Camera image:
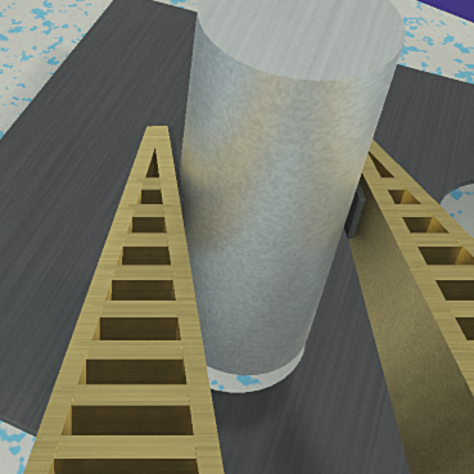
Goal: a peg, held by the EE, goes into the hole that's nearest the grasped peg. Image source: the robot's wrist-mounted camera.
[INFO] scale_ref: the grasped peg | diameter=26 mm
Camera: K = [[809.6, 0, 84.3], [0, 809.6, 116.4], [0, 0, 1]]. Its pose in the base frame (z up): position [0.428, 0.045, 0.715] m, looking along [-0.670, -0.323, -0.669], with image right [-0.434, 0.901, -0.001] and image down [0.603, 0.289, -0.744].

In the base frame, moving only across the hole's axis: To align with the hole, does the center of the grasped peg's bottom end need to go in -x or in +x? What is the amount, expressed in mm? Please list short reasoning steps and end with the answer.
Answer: Move right ≈ -1.4 mm, along [-0.15, 0.99, 0.00]
Move away from the camera ≈ 4.3 mm, along [-0.99, -0.15, 0.00]
x: -1.4 × -0.15 + 4.3 × -0.99 = -4.0 mm
Answer: -x, 4.0 mm
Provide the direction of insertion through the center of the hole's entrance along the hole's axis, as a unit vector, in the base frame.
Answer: [0.00, 0.00, -1.00]
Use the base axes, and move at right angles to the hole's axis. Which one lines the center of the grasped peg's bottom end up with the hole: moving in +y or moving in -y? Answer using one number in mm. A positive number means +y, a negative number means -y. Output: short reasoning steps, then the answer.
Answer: Move right ≈ -1.4 mm, along [-0.15, 0.99, 0.00]
Move away from the camera ≈ 4.3 mm, along [-0.99, -0.15, 0.00]
y: -1.4 × 0.99 + 4.3 × -0.15 = -2.0 mm
Answer: -2.0
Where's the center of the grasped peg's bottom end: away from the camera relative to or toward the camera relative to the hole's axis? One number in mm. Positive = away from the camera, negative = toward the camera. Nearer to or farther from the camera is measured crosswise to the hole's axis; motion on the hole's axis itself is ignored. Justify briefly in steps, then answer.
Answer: Tip at (236, 310), hole at (226, 319)
Gap along the axis ≈ 9.7 mm
Pushed straight in, it lands at (230, 340)
Its miss has a component of 19.0 px toward the camera
Scale that way ≈ 4.41 px/mm
Offset = 19.0 / 4.41 = 4.3 mm
Answer: -4.3
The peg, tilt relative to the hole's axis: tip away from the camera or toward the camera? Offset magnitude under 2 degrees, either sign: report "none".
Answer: none
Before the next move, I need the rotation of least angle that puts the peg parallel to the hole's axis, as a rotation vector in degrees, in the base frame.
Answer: [0, 0, 0]
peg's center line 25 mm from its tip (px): (256, 219)
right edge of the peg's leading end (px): (309, 328)
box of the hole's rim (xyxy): [148, 257, 306, 392]
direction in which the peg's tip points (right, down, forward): [0.00, 0.74, 0.67]
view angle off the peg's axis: 36 degrees
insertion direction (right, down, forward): [0.00, 0.74, 0.67]
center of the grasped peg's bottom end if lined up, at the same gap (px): (232, 289)
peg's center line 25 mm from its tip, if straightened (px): (256, 219)
